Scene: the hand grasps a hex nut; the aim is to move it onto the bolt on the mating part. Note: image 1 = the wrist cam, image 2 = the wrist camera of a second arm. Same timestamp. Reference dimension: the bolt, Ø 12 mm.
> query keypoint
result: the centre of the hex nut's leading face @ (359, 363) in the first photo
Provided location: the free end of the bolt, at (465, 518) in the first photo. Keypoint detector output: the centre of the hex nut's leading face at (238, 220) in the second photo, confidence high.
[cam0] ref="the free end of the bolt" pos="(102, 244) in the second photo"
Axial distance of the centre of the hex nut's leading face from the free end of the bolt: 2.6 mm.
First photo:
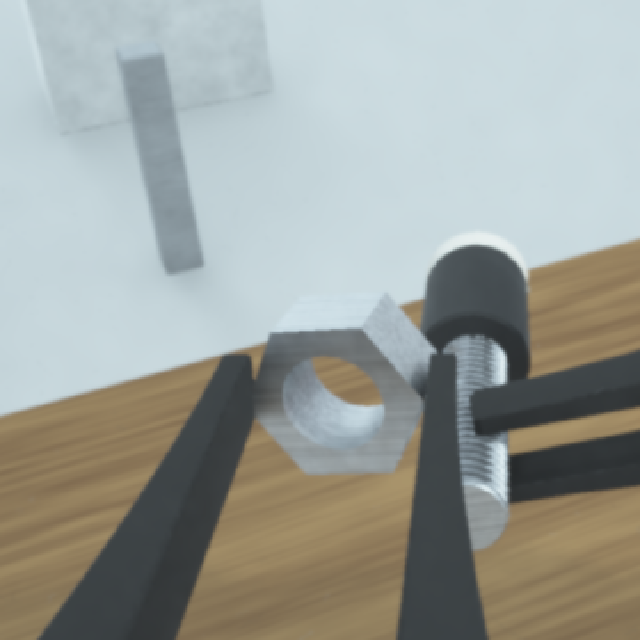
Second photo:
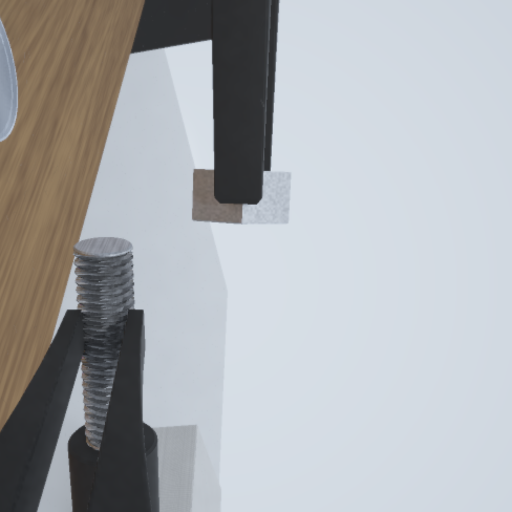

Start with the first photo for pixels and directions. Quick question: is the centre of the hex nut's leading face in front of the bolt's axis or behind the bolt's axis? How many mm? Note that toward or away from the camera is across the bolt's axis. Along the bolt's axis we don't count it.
23.3 mm in front
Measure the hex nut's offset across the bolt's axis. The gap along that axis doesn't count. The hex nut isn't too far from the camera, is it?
No, it isn't.
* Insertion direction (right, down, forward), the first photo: [0.00, -0.43, 0.90]
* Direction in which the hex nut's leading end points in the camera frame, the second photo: [-0.03, 0.99, 0.15]
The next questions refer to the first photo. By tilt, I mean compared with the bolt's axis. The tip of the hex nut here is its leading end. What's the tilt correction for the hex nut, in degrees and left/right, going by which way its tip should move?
11° left
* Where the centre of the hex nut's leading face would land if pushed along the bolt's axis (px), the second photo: (238, 232)
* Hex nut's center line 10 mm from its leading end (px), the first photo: (333, 403)
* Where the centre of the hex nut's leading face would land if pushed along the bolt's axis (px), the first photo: (361, 353)
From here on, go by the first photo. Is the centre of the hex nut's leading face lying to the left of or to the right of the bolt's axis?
Left
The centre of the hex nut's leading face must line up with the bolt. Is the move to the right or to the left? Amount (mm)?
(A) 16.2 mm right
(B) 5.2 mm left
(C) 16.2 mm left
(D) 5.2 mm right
A
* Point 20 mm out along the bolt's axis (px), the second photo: (97, 141)
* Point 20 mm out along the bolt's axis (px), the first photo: (460, 617)
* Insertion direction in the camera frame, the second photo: [0.00, 0.94, 0.34]
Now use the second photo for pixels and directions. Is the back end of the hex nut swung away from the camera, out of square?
Yes
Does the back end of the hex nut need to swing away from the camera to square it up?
No
